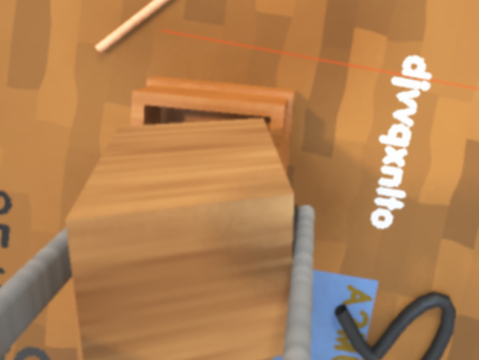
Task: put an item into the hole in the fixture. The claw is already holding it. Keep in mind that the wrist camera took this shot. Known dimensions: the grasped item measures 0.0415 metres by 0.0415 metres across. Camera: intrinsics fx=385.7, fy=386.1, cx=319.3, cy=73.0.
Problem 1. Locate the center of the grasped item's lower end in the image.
[196, 184]
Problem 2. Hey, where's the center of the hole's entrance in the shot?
[203, 171]
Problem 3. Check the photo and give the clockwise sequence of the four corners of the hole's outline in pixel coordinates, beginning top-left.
[144, 104], [270, 116], [260, 236], [138, 224]
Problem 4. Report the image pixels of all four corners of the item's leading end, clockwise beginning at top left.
[118, 126], [263, 118], [262, 232], [129, 251]
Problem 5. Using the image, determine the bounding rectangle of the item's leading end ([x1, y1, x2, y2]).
[118, 118, 263, 251]
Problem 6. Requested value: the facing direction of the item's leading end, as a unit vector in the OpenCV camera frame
[-0.28, -0.24, 0.93]
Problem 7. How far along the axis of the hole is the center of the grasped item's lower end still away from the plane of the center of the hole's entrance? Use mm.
14.7 mm
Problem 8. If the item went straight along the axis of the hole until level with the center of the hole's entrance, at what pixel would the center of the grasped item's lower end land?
[209, 167]
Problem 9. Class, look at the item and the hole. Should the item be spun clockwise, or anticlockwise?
clockwise
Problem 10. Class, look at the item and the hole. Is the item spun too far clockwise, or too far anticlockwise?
anticlockwise
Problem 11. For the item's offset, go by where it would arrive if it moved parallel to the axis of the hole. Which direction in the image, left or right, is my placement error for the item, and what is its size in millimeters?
Right, 2.2 mm
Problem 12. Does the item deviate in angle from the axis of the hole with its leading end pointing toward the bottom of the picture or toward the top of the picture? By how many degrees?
8° up
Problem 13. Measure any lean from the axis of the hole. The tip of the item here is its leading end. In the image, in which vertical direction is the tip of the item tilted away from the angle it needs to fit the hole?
Up
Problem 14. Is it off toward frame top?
Yes
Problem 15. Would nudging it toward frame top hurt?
Yes
